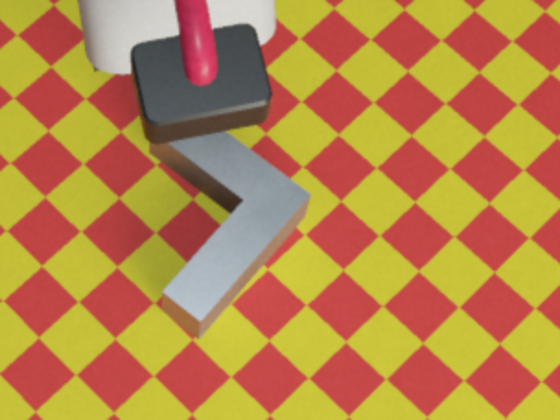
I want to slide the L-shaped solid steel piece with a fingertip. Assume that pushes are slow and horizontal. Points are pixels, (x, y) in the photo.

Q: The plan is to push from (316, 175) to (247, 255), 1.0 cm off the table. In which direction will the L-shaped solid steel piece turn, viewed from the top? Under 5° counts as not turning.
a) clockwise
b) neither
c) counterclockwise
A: a
